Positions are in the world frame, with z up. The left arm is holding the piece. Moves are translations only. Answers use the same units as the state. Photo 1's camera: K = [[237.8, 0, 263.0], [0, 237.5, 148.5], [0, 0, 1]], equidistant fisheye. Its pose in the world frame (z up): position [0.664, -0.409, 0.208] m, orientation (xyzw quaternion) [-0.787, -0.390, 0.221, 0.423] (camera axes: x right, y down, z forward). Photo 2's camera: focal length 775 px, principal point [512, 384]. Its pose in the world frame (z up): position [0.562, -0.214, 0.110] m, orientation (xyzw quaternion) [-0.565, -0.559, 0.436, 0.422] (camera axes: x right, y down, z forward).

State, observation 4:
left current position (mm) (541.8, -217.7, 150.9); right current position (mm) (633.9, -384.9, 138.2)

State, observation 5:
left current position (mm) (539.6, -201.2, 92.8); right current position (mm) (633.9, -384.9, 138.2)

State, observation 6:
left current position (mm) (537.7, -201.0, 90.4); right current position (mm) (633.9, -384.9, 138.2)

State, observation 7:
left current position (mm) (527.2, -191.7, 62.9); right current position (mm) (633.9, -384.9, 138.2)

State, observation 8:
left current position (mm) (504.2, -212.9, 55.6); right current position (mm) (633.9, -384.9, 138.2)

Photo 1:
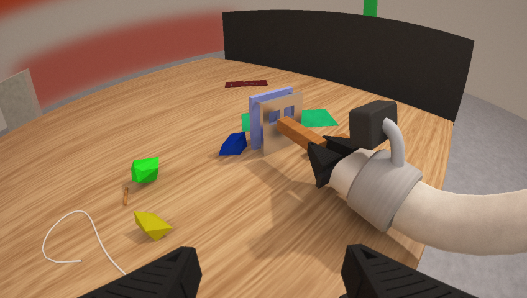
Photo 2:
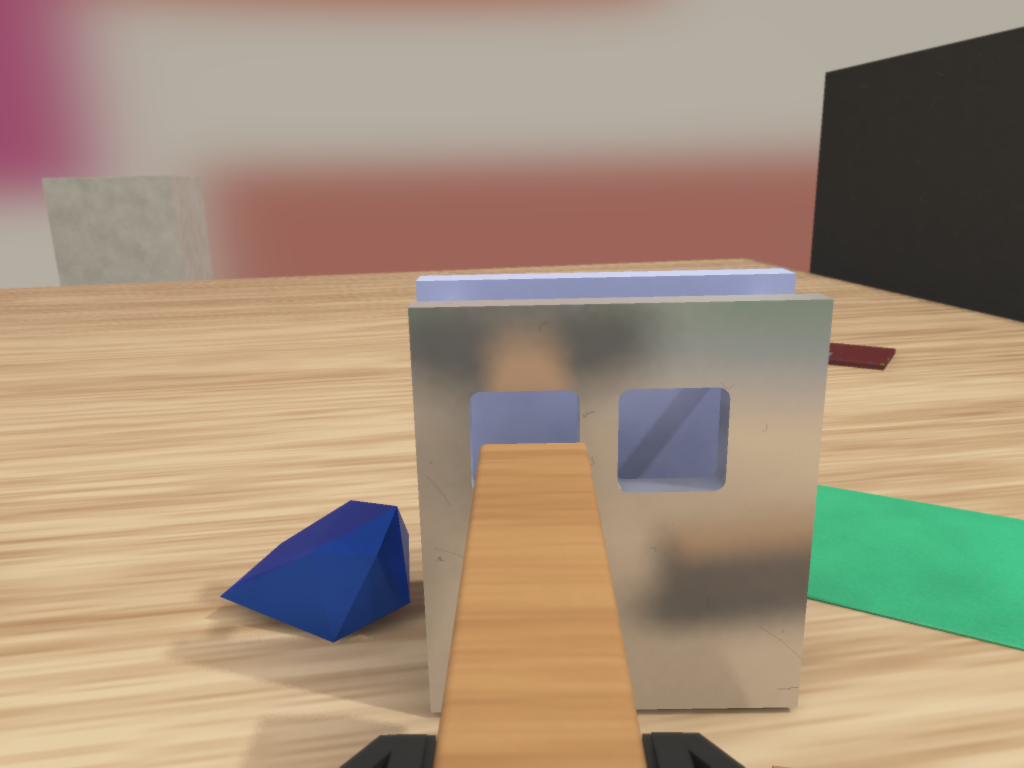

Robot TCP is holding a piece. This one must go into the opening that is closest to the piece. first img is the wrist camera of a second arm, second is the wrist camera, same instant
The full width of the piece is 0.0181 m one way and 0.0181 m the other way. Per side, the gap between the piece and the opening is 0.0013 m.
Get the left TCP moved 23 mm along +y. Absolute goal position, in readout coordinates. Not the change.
(504.2, -189.9, 55.6)
